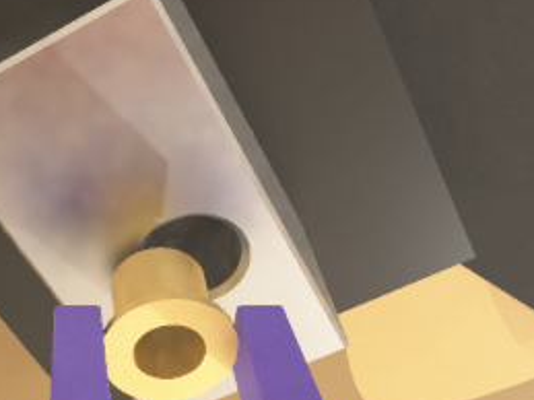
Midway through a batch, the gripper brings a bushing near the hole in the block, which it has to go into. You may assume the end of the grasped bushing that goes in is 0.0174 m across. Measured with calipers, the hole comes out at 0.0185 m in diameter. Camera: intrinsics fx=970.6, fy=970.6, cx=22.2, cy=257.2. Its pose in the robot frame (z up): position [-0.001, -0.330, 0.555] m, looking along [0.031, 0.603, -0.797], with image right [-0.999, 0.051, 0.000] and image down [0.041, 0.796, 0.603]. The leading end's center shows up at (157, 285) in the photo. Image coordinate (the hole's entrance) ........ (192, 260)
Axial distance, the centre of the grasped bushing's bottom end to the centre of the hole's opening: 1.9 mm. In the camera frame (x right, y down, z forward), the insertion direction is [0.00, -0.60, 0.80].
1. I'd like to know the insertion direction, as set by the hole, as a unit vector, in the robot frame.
[0.00, 0.00, -1.00]

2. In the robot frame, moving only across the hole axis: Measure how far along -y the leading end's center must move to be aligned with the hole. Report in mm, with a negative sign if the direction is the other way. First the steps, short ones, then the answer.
Move right ≈ 7.2 mm, along [-0.98, -0.20, 0.00]
Move to the far side ≈ -2.6 mm, along [-0.20, 0.98, 0.00]
y: 7.2 × -0.2 + -2.6 × 0.98 = -4.0 mm
=> 4.0

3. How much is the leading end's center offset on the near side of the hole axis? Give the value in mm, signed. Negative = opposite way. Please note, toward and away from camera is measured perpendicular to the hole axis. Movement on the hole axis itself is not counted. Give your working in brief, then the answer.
Leading end at (157, 285), hole at (192, 260)
Gap along the axis ≈ 1.9 mm
Pushed straight in, it lands at (156, 279)
Its miss has a component of 11.1 px to the far side
Scale that way ≈ 4.21 px/mm
Offset = 11.1 / 4.21 = 2.6 mm
=> -2.6

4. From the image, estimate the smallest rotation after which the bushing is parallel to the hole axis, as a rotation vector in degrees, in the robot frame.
[0, 0, 0]

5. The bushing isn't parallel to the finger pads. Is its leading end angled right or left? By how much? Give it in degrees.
0°
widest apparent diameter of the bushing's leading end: 94 px
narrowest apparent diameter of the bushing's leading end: 72 px
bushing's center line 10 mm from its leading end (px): (163, 320)
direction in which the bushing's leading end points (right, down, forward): [0.00, -0.60, 0.80]
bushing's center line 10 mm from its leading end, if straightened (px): (163, 320)
